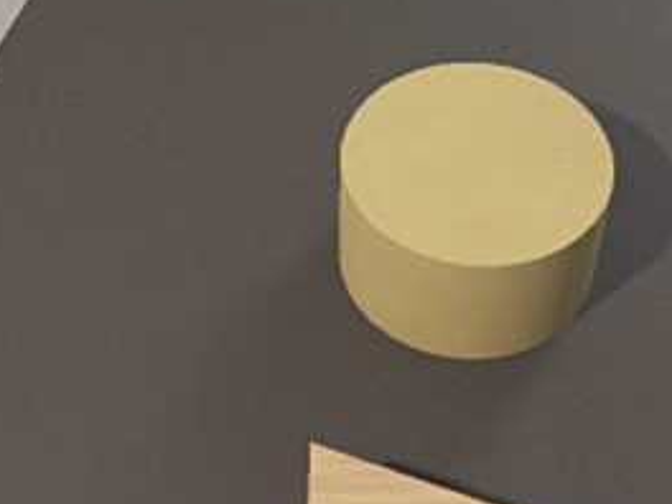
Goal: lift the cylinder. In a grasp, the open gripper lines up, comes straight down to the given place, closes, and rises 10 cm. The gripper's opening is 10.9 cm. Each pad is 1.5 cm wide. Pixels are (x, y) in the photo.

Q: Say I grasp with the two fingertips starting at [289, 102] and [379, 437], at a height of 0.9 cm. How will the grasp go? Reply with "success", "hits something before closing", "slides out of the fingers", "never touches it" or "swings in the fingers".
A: slides out of the fingers
